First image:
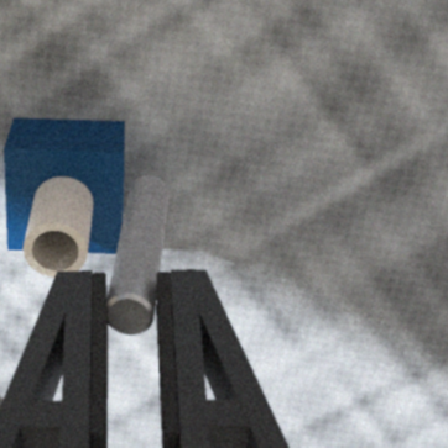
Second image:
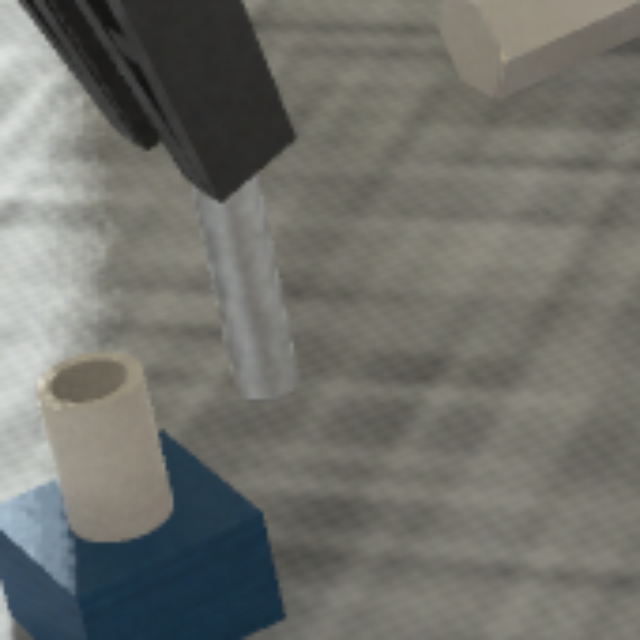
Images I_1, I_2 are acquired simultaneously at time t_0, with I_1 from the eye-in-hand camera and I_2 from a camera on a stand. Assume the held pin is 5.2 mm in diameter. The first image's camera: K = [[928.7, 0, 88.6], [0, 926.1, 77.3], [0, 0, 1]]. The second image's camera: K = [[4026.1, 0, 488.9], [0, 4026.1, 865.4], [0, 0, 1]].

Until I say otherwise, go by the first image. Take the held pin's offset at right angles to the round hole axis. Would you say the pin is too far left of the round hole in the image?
No
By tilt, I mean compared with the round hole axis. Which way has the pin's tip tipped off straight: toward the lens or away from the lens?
Away from the lens, by 2°.
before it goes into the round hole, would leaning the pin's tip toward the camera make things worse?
no
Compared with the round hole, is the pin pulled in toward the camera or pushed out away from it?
Pulled in
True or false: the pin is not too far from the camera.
True
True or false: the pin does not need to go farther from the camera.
False
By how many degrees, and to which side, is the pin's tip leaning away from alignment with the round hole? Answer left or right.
4 degrees, right
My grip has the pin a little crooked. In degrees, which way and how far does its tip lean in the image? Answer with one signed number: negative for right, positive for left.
-4°
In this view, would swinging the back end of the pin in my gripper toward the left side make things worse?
Yes
